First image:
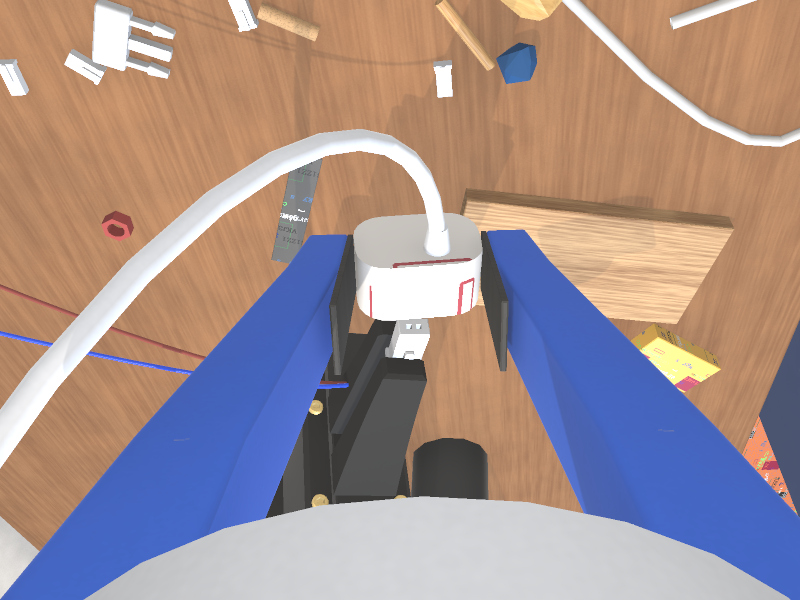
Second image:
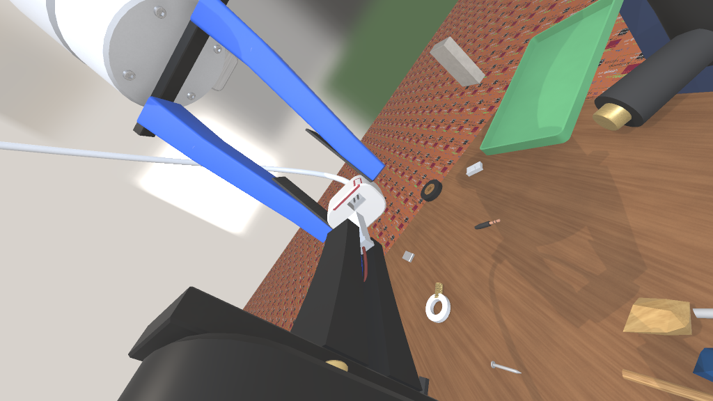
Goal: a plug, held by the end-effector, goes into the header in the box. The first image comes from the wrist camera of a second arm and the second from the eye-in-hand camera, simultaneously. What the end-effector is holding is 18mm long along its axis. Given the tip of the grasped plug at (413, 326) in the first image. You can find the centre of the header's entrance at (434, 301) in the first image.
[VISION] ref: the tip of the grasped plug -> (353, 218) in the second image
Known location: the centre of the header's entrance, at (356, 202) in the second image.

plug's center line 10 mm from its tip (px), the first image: (407, 345)
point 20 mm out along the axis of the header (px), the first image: (431, 358)
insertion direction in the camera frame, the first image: [0.01, -0.75, -0.66]
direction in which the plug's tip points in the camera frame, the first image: [0.15, -0.53, -0.84]
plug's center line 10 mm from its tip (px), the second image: (357, 234)
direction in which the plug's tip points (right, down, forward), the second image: [-0.19, -0.60, 0.78]
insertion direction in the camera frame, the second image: [-0.06, -0.34, 0.94]
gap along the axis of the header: 9.4 mm
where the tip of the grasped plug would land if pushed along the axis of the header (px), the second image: (352, 210)
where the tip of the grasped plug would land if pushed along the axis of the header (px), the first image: (414, 298)
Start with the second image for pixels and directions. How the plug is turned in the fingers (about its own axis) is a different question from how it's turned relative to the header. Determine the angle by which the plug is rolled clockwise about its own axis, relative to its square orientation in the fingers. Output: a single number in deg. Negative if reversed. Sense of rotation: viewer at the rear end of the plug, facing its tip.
0
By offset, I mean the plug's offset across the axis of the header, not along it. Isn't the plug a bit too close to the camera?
No
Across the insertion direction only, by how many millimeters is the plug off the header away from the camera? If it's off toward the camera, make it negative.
+4.1 mm
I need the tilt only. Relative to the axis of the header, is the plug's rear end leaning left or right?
right
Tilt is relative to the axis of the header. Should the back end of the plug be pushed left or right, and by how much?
Left, 6°
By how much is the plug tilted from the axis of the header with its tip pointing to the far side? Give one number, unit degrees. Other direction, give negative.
-18
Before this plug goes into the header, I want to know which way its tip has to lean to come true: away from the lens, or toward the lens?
Away from the lens
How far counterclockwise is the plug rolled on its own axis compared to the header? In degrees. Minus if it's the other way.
0
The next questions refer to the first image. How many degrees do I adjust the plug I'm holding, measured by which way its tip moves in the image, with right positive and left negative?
-9°
